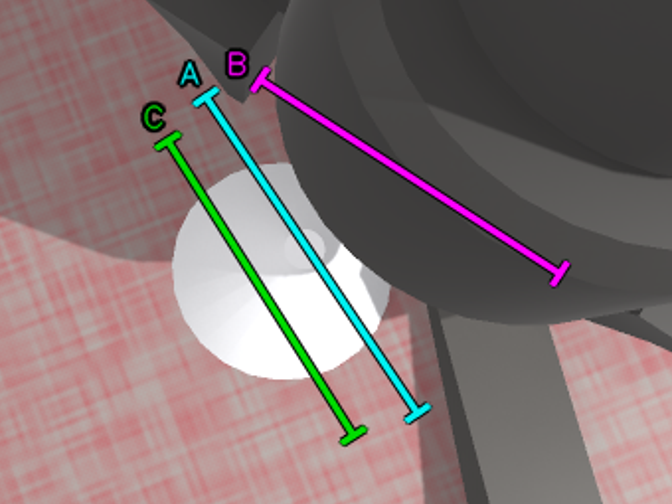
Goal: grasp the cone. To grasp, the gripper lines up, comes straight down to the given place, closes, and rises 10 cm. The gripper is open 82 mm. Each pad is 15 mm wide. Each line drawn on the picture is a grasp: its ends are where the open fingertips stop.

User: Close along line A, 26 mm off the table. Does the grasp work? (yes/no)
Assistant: no
